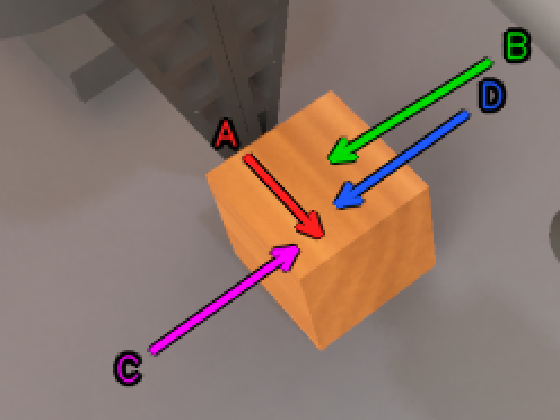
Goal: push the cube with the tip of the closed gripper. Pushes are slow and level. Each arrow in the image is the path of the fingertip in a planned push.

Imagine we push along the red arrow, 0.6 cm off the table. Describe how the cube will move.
It slides along with almost no turn.
